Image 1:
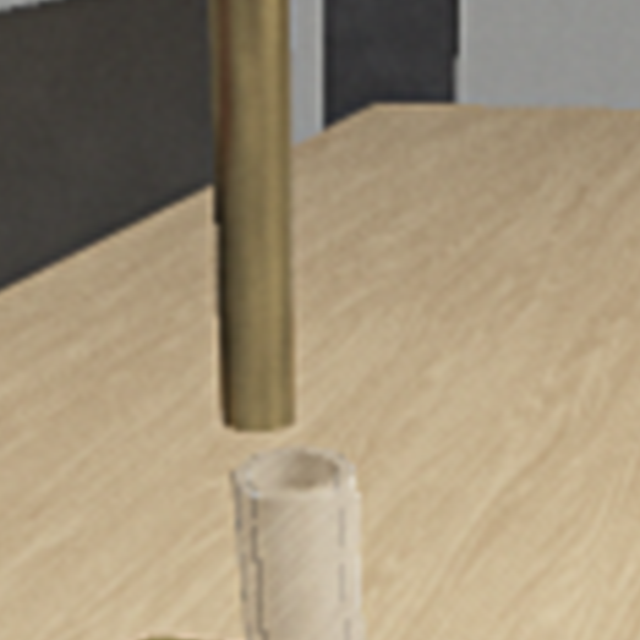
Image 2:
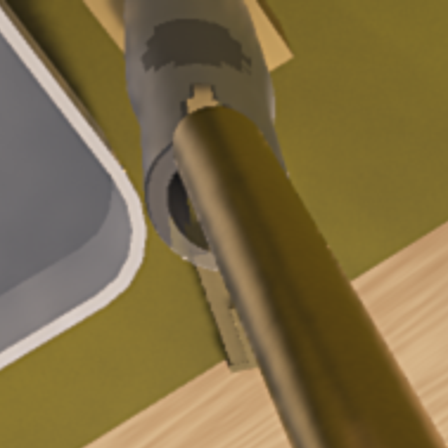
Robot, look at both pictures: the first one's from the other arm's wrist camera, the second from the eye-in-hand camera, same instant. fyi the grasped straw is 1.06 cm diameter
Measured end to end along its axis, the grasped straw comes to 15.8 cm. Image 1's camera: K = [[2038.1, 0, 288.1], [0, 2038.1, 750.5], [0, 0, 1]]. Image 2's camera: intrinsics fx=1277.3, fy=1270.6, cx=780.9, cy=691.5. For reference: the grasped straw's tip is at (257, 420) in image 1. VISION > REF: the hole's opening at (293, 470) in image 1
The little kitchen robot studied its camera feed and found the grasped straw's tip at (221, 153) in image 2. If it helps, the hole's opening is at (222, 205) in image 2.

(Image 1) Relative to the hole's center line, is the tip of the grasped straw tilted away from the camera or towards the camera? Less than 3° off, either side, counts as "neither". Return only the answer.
towards
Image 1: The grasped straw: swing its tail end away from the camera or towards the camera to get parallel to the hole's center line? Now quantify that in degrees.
towards, 4°
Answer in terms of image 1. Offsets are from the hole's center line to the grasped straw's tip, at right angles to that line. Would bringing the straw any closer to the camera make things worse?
No
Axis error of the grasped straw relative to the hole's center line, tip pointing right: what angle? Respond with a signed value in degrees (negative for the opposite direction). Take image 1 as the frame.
-3
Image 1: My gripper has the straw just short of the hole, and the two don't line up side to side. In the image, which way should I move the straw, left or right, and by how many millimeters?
Right, 4.5 mm
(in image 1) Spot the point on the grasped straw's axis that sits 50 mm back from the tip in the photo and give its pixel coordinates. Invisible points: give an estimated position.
(250, 50)
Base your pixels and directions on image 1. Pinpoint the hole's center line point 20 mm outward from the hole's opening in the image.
(285, 334)
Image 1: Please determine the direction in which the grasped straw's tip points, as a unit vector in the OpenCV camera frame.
[0.01, 0.88, 0.48]
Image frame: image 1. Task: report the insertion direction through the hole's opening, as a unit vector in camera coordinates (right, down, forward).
[0.06, 0.84, 0.54]
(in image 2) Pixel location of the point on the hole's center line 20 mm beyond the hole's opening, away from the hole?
(233, 266)
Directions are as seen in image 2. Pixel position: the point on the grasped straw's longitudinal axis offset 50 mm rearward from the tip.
(301, 314)
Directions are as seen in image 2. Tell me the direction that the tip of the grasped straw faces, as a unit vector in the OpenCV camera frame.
[-0.44, -0.58, 0.68]
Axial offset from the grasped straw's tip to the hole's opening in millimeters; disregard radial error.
5.2 mm
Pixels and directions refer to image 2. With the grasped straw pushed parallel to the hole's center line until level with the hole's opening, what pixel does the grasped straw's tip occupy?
(219, 139)
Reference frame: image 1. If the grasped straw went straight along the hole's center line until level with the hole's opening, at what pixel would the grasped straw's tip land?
(260, 453)
